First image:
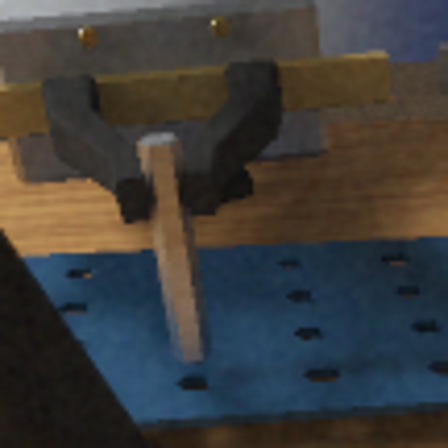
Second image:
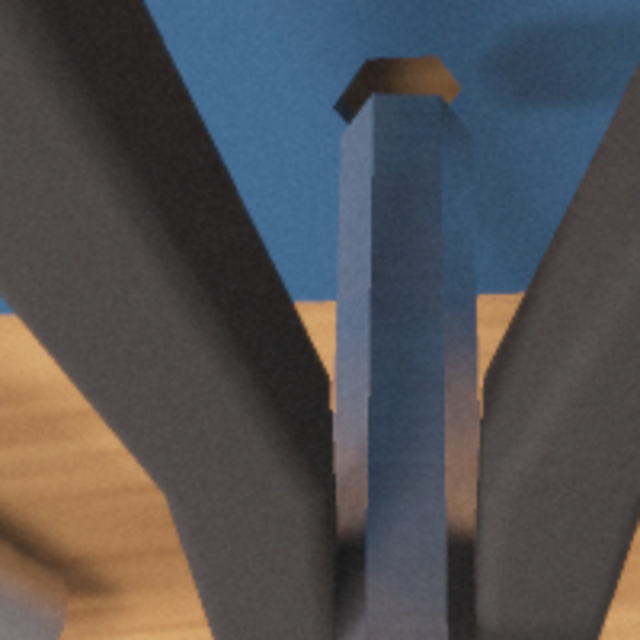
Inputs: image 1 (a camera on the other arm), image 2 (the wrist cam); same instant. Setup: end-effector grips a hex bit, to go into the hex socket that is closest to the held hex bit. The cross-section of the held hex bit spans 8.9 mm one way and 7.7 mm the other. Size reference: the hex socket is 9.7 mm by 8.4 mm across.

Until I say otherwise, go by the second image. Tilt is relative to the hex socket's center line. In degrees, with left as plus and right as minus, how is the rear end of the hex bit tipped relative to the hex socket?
+3.4°

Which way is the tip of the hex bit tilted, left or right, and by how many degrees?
Right, 3.4 degrees

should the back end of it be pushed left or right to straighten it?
right

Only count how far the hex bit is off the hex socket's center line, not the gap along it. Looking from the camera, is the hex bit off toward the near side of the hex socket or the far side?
Near side

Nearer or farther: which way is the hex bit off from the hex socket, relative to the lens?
Nearer

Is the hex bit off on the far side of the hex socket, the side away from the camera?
No
